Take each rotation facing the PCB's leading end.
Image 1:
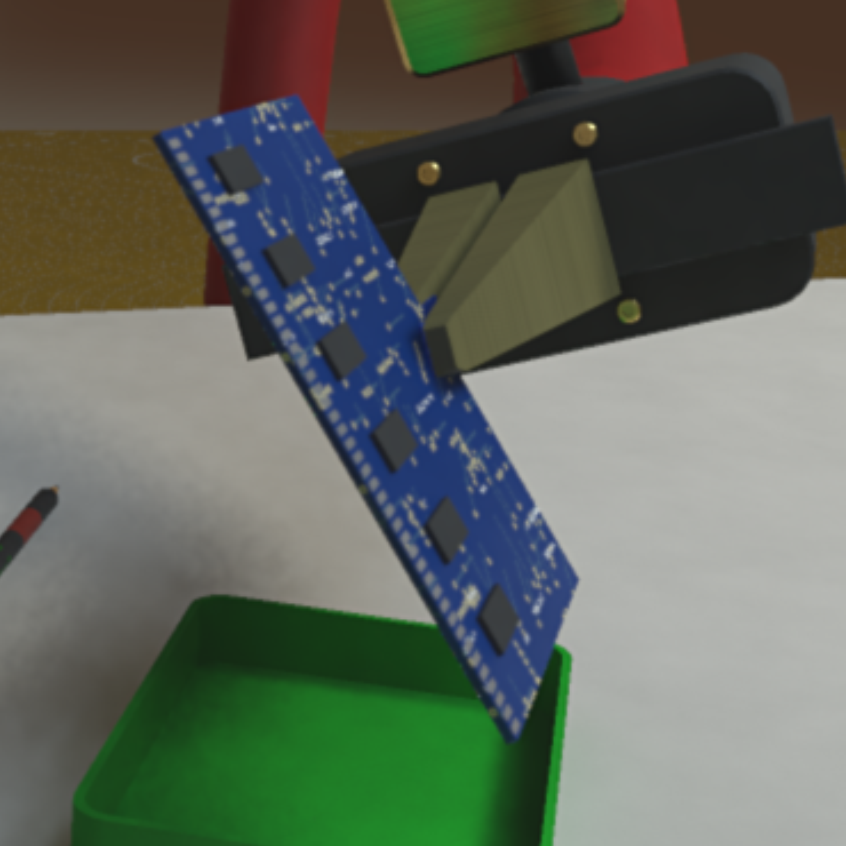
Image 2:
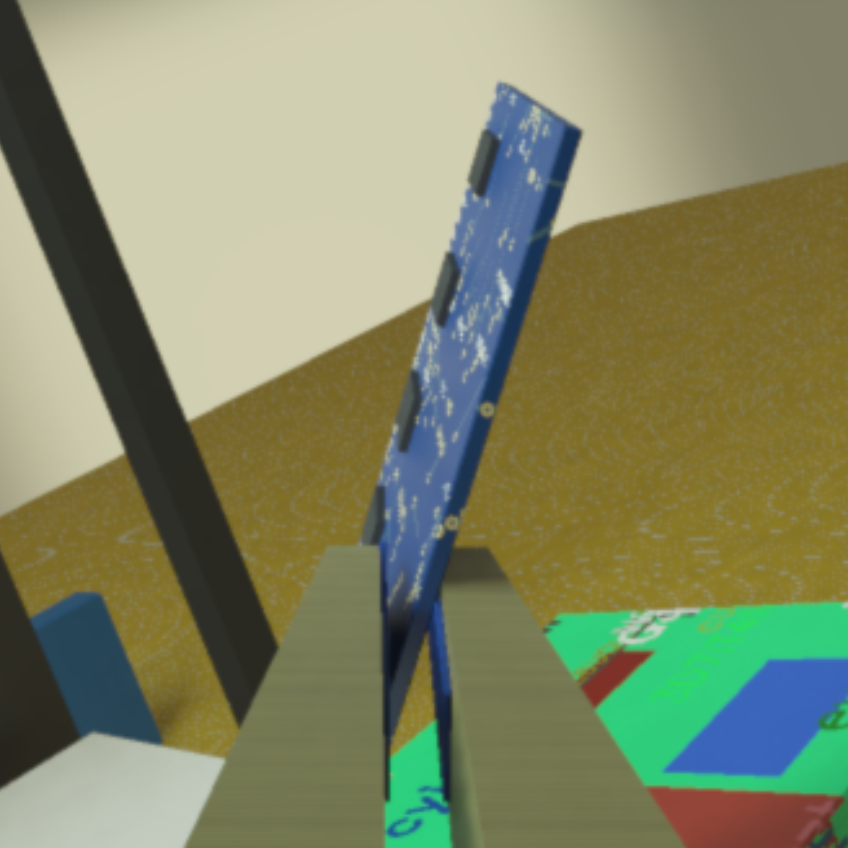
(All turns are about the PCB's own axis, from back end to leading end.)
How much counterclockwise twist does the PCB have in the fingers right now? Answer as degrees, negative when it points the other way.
16
